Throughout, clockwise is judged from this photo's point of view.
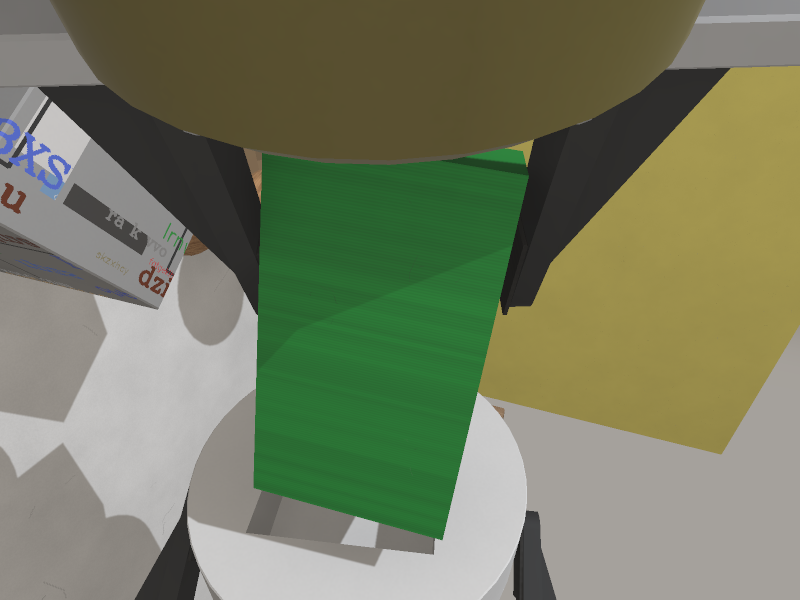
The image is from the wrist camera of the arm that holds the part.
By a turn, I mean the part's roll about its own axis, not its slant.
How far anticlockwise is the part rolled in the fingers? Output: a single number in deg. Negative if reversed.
-13
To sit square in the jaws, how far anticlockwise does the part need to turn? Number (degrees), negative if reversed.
13
